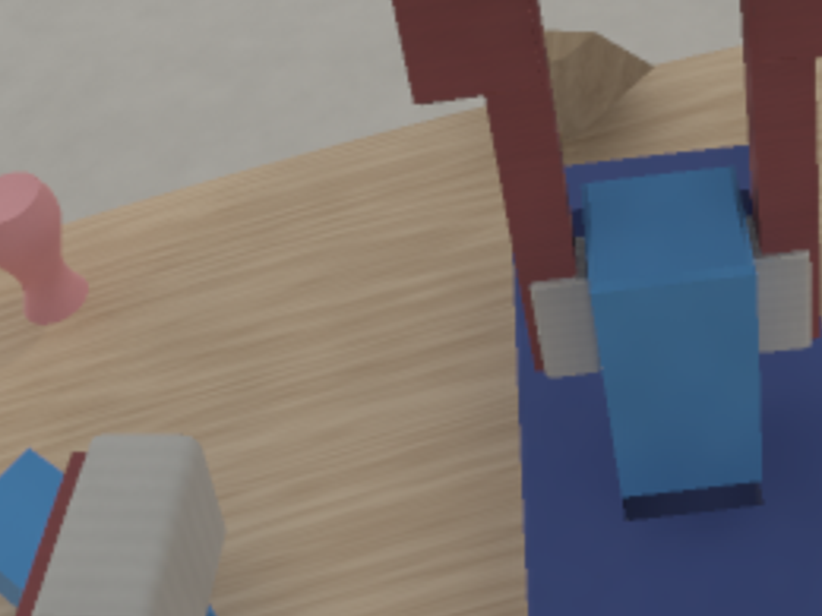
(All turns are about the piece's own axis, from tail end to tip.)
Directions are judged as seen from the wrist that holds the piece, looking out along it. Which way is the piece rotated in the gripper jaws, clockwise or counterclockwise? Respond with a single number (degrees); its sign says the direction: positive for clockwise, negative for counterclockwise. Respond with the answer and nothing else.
0

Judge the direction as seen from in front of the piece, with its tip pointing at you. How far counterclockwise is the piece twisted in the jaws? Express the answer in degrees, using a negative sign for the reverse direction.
0
